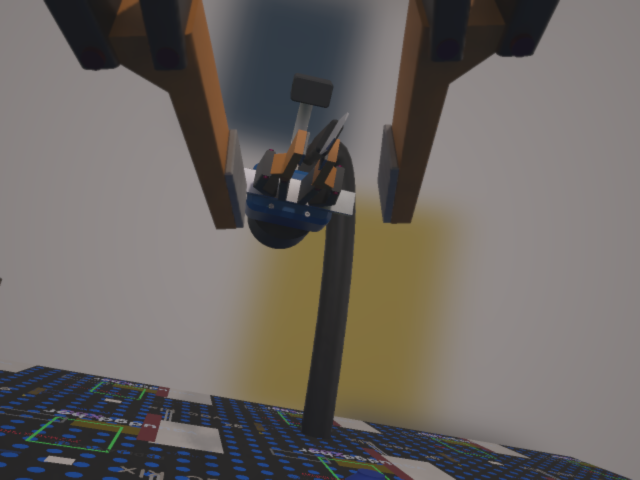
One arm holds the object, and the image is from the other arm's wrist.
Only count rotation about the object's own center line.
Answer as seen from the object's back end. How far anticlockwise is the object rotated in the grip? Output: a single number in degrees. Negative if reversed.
18.3

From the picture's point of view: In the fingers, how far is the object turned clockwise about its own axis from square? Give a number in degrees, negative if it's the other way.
18.3

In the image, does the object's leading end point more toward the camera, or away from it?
Toward
